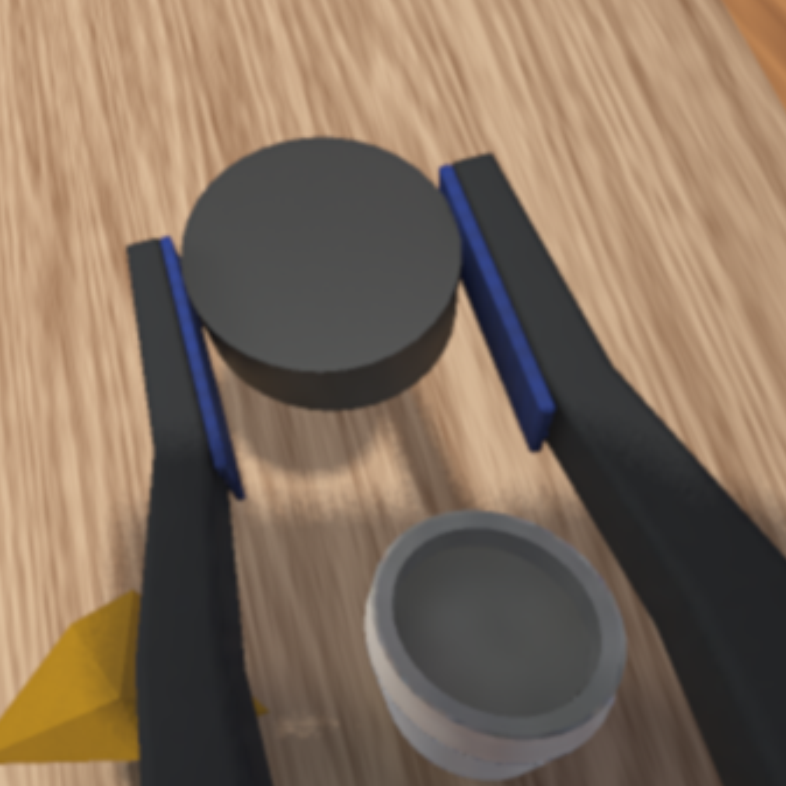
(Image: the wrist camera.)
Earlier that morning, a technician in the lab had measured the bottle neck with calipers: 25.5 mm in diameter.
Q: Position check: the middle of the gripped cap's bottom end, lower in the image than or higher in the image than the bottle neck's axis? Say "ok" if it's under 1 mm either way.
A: higher
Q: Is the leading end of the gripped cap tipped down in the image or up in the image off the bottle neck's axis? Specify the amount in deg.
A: 1° up
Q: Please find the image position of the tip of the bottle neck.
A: (492, 618)
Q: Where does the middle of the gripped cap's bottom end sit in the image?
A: (323, 299)
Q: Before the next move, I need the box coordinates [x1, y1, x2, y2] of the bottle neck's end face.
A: [375, 513, 620, 734]
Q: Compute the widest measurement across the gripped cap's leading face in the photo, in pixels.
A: 254
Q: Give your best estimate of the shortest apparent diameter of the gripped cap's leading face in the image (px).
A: 215
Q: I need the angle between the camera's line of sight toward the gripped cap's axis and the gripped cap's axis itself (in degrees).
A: 21
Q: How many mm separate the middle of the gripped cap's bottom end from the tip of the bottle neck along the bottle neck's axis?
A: Can't tell exactly when looking along the axis: about 0 to 10 mm. A look from the side would settle it.
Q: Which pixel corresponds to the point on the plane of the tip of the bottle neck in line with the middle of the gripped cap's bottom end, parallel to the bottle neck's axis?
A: (327, 320)
